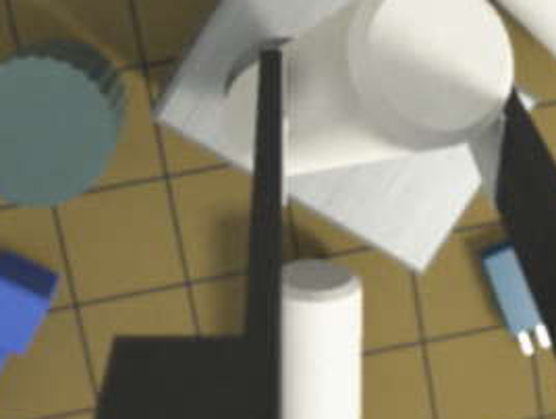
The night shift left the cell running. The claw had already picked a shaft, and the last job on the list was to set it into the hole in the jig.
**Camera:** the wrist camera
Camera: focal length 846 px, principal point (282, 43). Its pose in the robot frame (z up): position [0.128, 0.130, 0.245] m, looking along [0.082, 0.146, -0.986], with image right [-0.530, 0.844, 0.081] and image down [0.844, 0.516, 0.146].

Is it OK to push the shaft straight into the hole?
No. Swing the shaft's back end 13 deg left and 19 deg toward the bottom of the picture, pivoting on its tip. Shift the shaft 2 mm right and 3 mm toward the top of the picture. Then slide it straight in.
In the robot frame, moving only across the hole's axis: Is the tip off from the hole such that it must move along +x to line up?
no
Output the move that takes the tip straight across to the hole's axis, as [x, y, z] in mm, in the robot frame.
[-3.3, 0.2, 0.0]
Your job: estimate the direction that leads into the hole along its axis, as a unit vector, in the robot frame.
[0.00, 0.00, -1.00]
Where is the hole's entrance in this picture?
(281, 92)
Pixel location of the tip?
(277, 118)
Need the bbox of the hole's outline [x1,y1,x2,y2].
[225, 37, 337, 147]
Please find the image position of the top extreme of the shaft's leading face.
(272, 71)
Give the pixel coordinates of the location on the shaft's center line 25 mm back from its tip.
(317, 101)
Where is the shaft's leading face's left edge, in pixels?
(230, 117)
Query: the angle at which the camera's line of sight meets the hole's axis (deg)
13
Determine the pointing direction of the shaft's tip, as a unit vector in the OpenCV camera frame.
[-0.30, 0.20, 0.94]
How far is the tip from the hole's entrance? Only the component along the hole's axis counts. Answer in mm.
Hard to tell from nearly end-on: probably 2 to 21 mm. A side view would help.
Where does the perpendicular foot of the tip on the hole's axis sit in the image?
(286, 104)
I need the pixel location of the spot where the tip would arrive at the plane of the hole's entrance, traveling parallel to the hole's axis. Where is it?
(272, 105)
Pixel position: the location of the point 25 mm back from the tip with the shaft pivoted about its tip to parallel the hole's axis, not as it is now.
(287, 151)
